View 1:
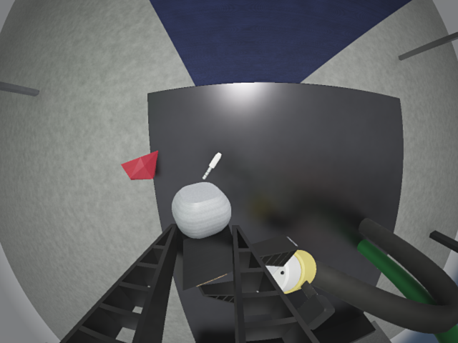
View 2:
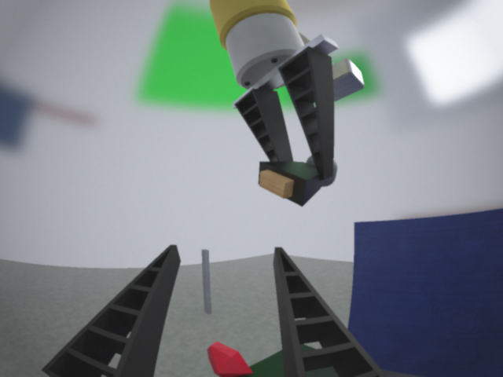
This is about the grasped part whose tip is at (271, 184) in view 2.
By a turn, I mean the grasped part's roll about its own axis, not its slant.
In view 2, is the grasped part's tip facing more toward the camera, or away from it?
Toward

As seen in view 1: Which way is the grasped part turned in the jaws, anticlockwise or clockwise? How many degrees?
Anticlockwise, 28 deg

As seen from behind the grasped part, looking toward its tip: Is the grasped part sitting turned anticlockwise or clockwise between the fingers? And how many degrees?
Anticlockwise, 28 deg

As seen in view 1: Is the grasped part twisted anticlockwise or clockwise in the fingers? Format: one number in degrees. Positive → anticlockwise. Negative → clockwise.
+28
